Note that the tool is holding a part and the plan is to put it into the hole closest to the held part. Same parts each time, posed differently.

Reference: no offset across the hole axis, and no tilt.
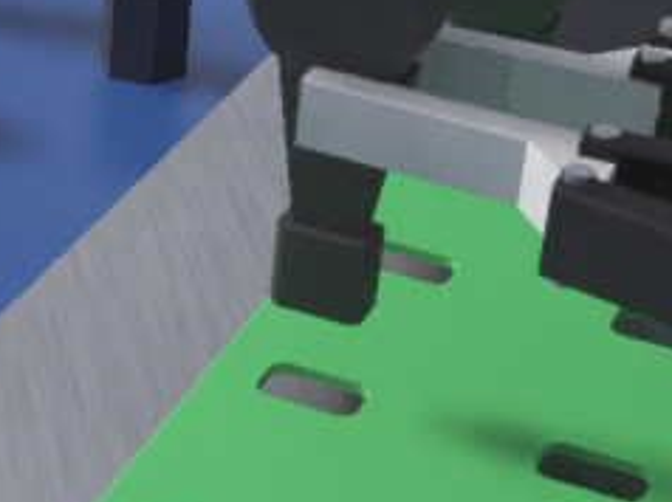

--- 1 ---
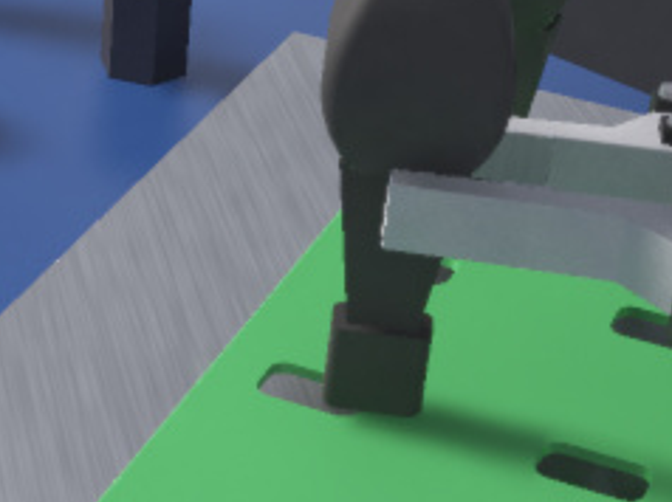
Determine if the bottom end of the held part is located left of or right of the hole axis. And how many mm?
10.5 mm right

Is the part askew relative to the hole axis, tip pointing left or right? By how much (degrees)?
1° left

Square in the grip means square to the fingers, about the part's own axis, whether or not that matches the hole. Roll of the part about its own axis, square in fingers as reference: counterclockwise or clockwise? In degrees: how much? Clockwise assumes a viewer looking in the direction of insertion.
0°

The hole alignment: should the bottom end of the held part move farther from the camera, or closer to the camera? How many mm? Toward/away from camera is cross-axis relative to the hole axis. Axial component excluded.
3.4 mm farther

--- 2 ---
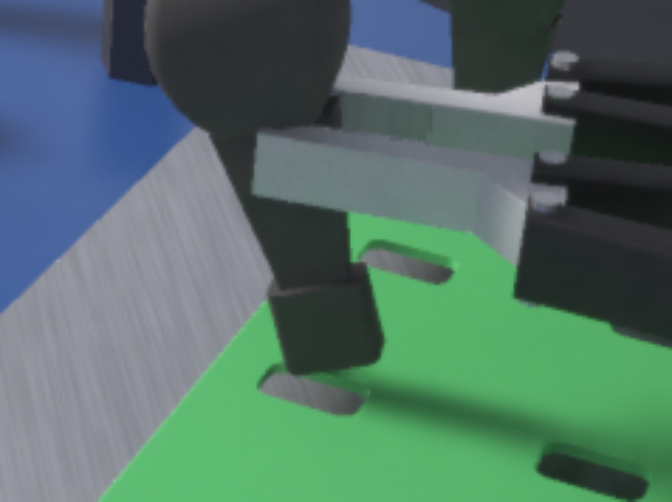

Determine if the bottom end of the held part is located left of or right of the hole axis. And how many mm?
3.6 mm right

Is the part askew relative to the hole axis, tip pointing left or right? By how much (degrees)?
19° right

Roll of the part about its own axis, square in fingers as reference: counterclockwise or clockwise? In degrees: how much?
1° counterclockwise

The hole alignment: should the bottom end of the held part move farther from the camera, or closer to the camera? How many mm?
3.2 mm closer

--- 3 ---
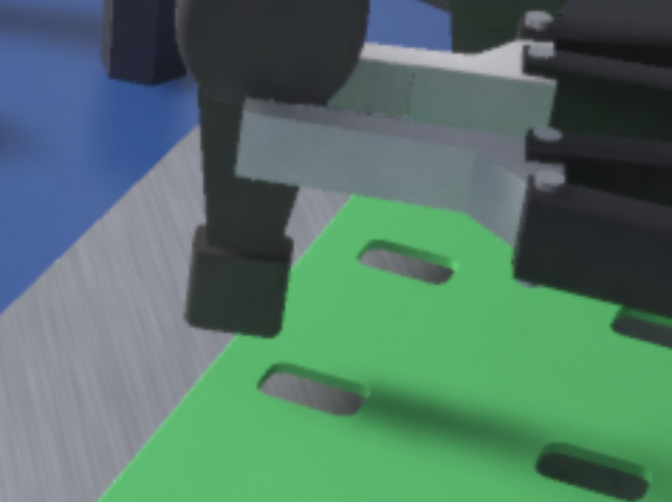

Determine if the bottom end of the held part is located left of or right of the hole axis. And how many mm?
15.5 mm left

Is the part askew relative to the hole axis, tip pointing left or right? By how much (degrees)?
2° left

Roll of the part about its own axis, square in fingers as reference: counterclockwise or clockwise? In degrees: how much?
0°

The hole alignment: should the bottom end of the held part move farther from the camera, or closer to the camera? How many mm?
5.2 mm closer
